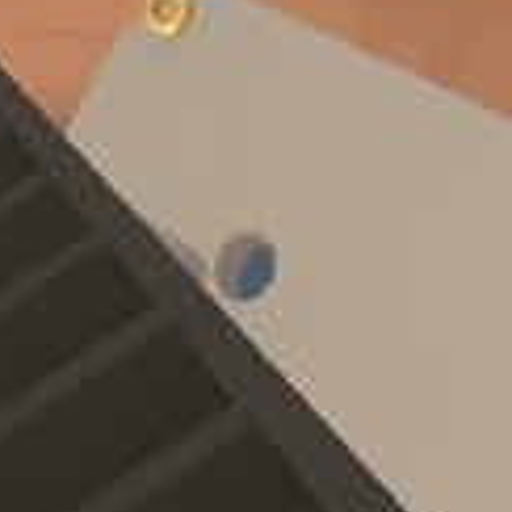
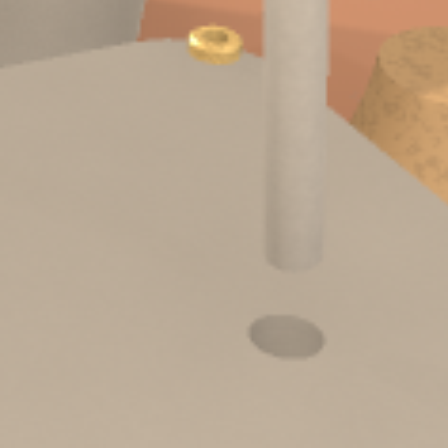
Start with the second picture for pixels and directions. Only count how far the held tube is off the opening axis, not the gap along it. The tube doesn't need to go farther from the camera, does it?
No, it doesn't.
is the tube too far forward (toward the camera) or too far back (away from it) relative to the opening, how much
too far back, 4 mm
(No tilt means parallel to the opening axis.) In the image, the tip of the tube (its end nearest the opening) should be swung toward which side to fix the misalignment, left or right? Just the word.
left
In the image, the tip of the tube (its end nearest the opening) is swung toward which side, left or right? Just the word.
right
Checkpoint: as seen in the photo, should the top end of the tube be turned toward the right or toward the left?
right
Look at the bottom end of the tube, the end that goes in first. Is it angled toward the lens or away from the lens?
away
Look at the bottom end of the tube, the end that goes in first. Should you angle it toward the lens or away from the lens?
toward
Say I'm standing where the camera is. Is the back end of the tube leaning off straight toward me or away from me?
Toward
